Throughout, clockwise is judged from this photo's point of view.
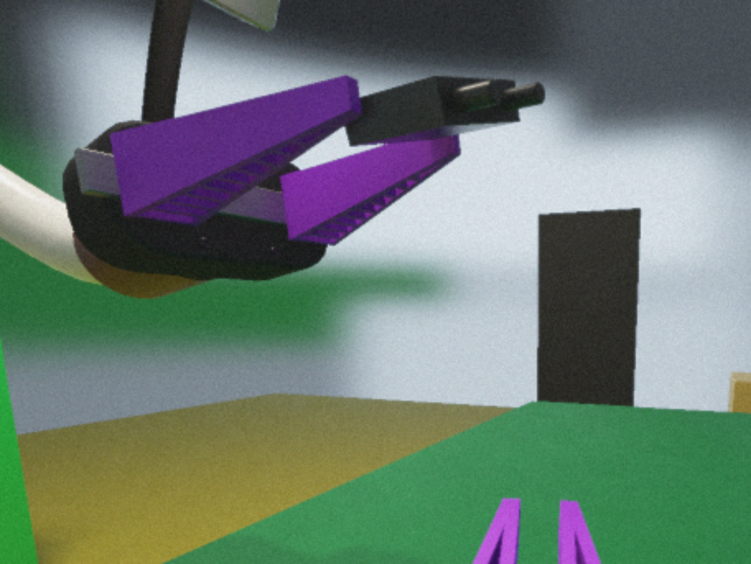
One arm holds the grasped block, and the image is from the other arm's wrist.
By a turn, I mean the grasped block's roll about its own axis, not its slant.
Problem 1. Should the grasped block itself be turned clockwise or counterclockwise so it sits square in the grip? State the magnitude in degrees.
18° clockwise
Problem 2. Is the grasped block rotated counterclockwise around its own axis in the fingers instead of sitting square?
yes
